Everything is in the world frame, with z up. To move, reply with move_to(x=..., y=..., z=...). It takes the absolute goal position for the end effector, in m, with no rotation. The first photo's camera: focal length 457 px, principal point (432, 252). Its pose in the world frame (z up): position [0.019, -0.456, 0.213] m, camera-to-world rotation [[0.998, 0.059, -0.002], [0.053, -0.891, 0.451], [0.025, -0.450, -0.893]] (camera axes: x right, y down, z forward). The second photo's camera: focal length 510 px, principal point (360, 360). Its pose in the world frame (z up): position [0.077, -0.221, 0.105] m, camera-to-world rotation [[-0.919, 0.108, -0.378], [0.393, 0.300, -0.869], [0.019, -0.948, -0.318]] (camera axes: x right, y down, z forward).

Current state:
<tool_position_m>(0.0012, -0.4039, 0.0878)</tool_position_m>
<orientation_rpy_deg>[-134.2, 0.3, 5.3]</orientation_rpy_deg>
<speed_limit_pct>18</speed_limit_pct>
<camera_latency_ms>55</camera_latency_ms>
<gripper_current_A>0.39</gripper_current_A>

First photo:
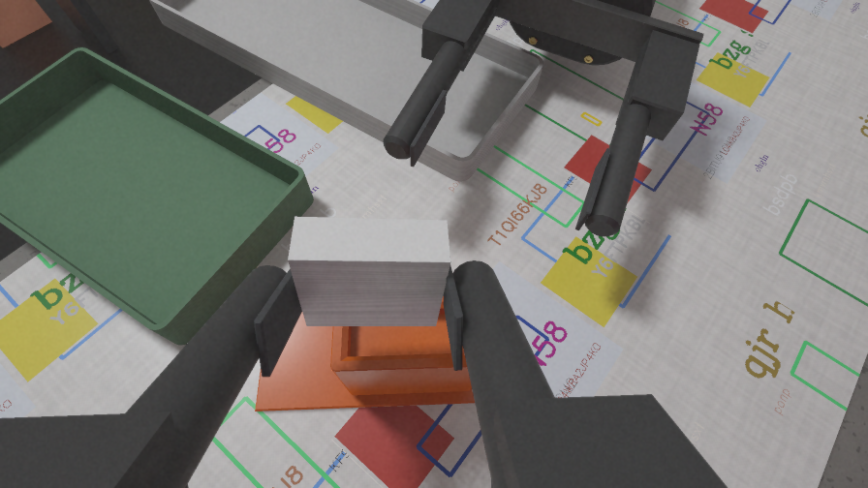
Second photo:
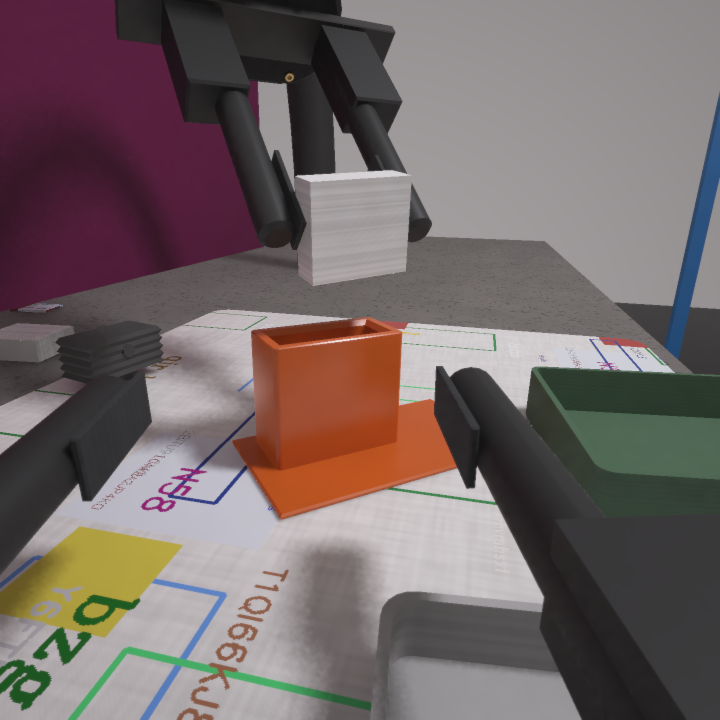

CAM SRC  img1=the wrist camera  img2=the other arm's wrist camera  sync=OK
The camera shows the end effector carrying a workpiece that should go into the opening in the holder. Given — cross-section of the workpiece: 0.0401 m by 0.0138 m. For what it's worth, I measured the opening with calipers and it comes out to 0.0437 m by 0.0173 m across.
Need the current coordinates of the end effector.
(0.0012, -0.4039, 0.0878)
